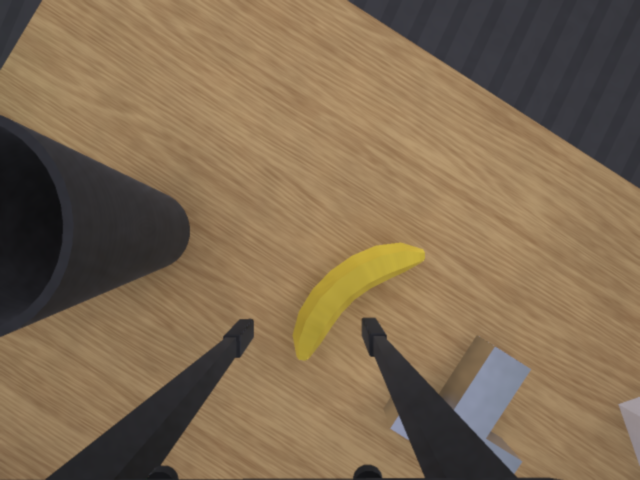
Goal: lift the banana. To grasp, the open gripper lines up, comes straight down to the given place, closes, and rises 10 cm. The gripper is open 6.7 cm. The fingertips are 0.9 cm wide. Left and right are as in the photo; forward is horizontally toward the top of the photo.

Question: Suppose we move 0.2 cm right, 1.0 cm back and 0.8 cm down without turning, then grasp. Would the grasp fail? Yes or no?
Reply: Yes

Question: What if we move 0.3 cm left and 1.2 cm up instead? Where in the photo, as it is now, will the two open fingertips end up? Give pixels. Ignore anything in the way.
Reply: (244, 334) and (359, 333)
